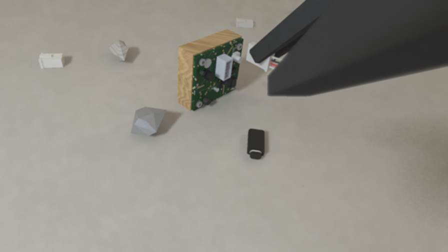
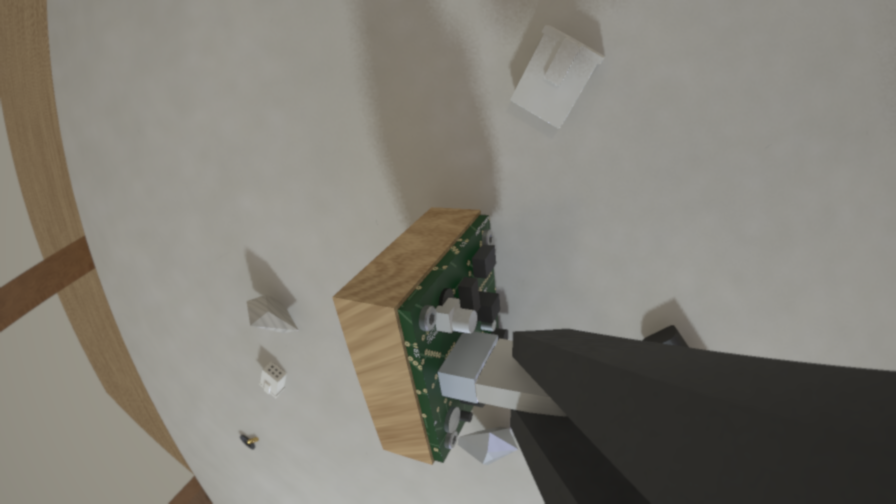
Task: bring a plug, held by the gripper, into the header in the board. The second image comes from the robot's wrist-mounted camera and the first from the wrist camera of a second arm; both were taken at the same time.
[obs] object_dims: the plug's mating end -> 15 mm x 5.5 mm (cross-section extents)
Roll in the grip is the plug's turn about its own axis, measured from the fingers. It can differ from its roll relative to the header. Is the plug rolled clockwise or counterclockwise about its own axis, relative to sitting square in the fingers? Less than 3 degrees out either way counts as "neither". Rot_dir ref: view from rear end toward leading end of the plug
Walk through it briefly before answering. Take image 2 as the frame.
Across its leading end, its midline runs from (475, 392) to (498, 347)
Square in the fingers, that would run from (475, 378) to (498, 360)
So it's rolled about 26° counterclockwise
Answer: counterclockwise
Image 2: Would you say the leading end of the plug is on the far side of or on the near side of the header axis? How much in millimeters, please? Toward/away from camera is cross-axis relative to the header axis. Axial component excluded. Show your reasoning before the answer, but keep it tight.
Image 2: leading end at (487, 369), header at (487, 368)
Image 1: leading end at (249, 50), header at (228, 69)
Let g be the gap along the axis, d the offset away from image 2's camera, and s the offset downward in image 2
s ≈ 0.2 mm
In image 2 it looks 0.1 mm out along the axis: 0.96 g + 0.29 d = 0.1
In image 1 it looks -22.0 mm across the axis (down is positive): 0.99 d - 0.14 s = -22.0
Solving: g = 6.8 mm, d = -22.2 mm
Answer: 22.2 mm to the near side
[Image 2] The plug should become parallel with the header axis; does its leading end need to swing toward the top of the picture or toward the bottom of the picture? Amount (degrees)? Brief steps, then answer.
Leading end at (487, 369)
10 mm back along its center line: (532, 376)
If it were straight, that would be at (532, 376)
The difference has a component of 0.0 px toward the bottom of the picture
At about 4.71 px/mm, that's 0.0 / 4.71 = 0.0 mm
Its rear end leans asin(0.0 / 10) = 0° that way
Answer: 0 degrees
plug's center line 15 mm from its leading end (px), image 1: (263, 58)
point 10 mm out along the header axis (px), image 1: (237, 74)
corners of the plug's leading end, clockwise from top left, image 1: (248, 43), (252, 41), (250, 57), (245, 59)
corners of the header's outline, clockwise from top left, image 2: (496, 341), (497, 358), (478, 396), (476, 379)
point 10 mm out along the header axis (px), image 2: (523, 374)
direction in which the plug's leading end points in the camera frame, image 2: [-0.91, -0.08, 0.40]
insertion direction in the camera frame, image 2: [-0.91, -0.08, 0.40]
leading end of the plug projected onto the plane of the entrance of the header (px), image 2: (458, 363)
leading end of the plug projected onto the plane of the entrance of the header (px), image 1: (243, 47)
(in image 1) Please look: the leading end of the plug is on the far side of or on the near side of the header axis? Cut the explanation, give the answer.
far side
